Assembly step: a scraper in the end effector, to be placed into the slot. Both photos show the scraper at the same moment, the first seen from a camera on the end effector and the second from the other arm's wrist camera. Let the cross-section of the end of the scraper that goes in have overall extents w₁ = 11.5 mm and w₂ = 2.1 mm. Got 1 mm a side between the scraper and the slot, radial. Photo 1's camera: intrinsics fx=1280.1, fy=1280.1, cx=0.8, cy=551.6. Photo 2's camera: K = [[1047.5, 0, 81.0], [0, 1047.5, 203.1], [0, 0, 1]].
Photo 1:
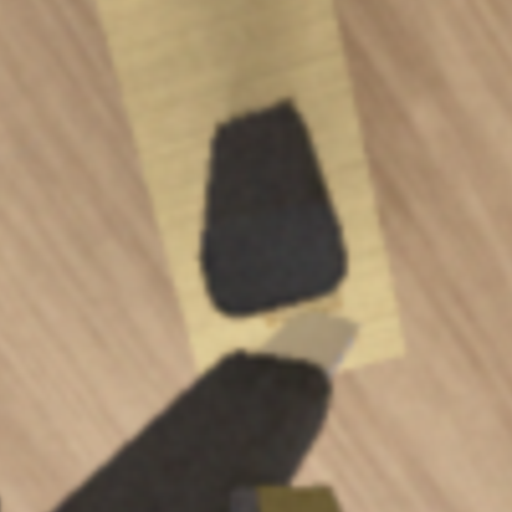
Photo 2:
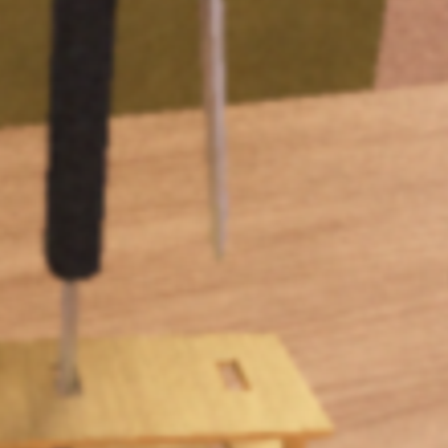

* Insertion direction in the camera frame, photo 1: [0.16, -0.44, 0.88]
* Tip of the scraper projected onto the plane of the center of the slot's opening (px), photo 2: [209, 362]
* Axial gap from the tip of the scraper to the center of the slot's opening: 25.2 mm
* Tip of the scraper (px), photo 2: [220, 258]
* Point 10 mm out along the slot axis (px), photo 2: [235, 332]

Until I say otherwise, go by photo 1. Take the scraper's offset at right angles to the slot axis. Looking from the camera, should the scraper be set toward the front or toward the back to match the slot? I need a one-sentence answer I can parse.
It should be set toward the back.

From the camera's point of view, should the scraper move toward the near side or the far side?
Toward the far side.

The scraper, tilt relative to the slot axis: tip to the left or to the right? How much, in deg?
9° right

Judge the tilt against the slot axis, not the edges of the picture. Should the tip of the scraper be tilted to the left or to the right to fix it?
The tip should be tilted to the left.
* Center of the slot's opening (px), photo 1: [301, 305]
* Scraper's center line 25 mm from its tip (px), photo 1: [311, 342]
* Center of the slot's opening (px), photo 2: [231, 373]
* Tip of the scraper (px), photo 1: [331, 317]
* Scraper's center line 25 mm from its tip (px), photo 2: [216, 155]
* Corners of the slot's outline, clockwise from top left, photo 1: [264, 305], [333, 286], [338, 306], [269, 324]
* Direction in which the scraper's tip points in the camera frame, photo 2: [0.10, 0.85, 0.52]
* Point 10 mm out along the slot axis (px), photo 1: [303, 320]
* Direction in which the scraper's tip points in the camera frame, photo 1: [0.35, -0.32, 0.88]
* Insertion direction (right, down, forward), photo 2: [-0.05, 0.93, 0.36]

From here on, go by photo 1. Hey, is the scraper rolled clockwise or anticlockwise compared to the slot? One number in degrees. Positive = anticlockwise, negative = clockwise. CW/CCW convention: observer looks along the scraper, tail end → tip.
-22

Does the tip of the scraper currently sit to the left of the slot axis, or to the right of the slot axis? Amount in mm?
4.8 mm right
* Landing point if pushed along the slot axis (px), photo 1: [322, 281]

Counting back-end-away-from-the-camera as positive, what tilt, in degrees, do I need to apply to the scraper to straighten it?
9 degrees

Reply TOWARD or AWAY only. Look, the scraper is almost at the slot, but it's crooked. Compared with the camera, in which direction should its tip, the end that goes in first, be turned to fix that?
TOWARD

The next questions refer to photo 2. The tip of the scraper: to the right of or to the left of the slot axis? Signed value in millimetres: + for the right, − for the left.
-4.9
